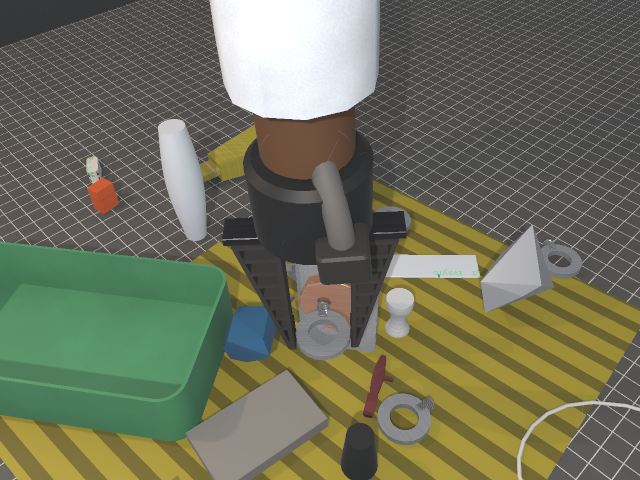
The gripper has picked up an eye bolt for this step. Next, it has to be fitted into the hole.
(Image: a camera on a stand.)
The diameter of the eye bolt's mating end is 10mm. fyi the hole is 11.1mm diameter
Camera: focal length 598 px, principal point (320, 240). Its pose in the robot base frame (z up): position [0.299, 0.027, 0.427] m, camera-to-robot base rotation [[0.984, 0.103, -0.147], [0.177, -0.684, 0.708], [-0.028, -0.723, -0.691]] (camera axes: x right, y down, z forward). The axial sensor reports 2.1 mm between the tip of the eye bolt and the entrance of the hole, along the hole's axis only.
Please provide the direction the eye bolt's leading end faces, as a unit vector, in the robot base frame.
[-0.18, 0.98, 0.07]
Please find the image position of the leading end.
(322, 305)
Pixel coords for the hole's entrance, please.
(324, 301)
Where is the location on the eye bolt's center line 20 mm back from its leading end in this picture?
(323, 326)
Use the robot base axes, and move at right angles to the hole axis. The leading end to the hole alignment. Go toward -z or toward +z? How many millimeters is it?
1.6 mm +z
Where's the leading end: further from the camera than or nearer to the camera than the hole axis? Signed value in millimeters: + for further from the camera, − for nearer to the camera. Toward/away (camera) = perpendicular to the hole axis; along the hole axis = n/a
1.7
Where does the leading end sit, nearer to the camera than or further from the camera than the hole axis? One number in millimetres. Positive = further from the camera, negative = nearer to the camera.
1.7
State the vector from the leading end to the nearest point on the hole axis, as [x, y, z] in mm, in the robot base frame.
[0.9, 0.0, 1.6]
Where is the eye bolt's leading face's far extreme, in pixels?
(321, 308)
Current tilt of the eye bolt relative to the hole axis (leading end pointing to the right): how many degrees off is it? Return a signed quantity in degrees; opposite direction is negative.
-11.2
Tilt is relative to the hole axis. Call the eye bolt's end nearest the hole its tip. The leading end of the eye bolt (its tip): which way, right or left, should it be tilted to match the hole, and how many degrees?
Right, 11.2°
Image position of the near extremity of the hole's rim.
(325, 297)
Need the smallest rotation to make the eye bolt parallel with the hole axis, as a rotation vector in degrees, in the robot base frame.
[-4, 0, -11]
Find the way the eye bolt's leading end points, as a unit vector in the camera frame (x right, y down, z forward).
[-0.01, -0.74, 0.67]
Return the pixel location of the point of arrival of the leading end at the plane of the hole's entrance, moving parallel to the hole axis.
(323, 302)
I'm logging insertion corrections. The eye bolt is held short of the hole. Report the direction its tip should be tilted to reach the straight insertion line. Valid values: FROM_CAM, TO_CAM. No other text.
FROM_CAM
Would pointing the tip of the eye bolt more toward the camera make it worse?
Yes
